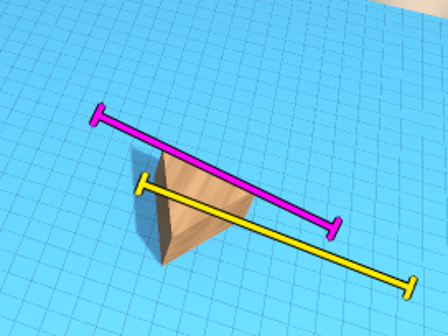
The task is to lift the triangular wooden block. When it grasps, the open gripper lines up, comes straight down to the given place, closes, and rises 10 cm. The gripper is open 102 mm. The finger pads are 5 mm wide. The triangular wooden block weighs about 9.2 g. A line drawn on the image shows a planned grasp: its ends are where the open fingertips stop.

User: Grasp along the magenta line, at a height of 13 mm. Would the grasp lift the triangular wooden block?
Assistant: No
